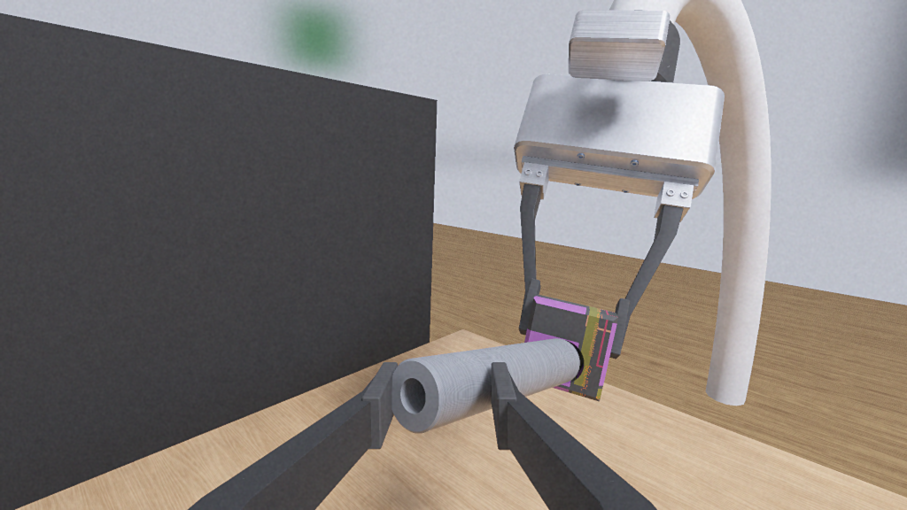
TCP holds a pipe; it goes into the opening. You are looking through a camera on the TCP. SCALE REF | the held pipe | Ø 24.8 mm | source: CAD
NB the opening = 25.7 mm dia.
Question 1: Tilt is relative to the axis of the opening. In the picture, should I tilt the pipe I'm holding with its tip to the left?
Yes
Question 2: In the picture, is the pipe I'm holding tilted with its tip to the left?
No
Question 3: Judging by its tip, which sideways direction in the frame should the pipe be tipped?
Left
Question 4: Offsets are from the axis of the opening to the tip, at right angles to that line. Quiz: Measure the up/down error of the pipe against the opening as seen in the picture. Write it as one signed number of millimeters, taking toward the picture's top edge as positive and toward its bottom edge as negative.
+1.8 mm
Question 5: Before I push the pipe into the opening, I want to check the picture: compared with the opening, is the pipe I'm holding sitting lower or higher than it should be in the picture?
higher
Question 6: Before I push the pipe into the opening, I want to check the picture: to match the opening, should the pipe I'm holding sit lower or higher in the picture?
lower
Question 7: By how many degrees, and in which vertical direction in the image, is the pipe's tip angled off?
5° down
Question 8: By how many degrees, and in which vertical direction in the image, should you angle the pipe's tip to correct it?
5° up
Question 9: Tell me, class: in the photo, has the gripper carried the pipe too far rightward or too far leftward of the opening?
It has carried it too far leftward.
